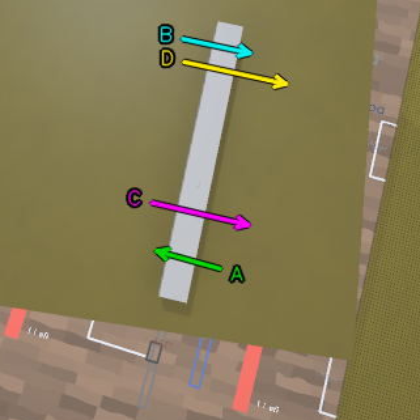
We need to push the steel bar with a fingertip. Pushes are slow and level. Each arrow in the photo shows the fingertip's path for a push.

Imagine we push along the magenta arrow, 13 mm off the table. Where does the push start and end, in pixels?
From (152, 202) to (247, 224)

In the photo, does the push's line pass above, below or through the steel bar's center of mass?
Below it

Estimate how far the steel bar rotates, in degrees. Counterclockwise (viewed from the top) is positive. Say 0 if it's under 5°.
30
